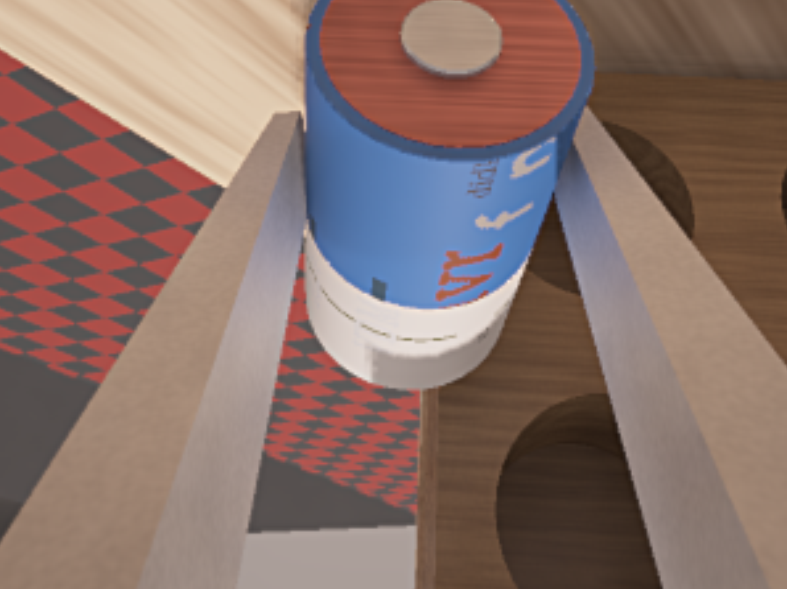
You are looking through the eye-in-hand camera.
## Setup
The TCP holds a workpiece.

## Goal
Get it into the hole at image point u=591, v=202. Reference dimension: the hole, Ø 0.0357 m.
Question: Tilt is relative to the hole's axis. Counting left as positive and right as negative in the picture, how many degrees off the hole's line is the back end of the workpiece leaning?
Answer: -1.9°
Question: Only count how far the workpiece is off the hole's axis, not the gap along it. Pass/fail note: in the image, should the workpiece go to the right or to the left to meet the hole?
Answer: To the right
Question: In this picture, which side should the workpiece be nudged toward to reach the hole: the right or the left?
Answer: It should be nudged toward the right.
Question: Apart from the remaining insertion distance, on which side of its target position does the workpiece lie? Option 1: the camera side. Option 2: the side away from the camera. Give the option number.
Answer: 1
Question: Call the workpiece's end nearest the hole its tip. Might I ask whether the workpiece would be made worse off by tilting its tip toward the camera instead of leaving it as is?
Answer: Yes
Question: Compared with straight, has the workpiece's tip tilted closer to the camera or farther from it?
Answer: Closer to the camera.
